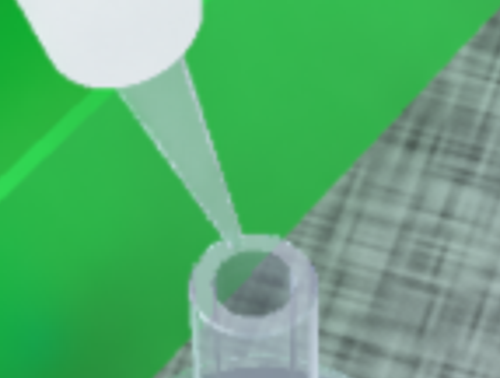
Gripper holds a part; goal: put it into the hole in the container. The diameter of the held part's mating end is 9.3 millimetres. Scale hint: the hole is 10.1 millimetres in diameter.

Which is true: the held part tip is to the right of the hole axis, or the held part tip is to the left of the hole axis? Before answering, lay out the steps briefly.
Leading end at (236, 242), hole at (253, 283)
Gap along the axis ≈ 8.7 mm
Pushed straight in, it lands at (238, 285)
Its miss has a component of 15.6 px to the left
Scale that way ≈ 8.26 px/mm
Offset = 15.6 / 8.26 = 1.9 mm
Final answer: left
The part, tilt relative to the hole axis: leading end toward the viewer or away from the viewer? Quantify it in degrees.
away, 4°
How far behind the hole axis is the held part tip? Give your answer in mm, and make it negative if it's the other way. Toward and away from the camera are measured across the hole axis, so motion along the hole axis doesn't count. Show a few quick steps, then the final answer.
Leading end at (236, 242), hole at (253, 283)
Gap along the axis ≈ 8.7 mm
Pushed straight in, it lands at (238, 285)
Its miss has a component of 1.5 px toward the viewer
Scale that way ≈ 6.68 px/mm
Offset = 1.5 / 6.68 = 0.2 mm
Final answer: -0.2
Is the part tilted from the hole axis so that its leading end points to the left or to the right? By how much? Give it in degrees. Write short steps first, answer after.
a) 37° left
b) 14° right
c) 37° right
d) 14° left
Leading end at (236, 242)
30 mm back along its center line: (163, 99)
If it were straight, that would be at (231, 78)
The difference has a component of 68.5 px to the left
At about 9.28 px/mm, that's 68.5 / 9.28 = 7.4 mm
Its top leans asin(7.4 / 30) = 14° that way, so its leading end points to the right
Final answer: b
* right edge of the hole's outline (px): (295, 282)
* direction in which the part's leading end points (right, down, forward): [0.17, 0.51, 0.84]
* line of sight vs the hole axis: 36°
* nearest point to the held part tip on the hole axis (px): (252, 240)
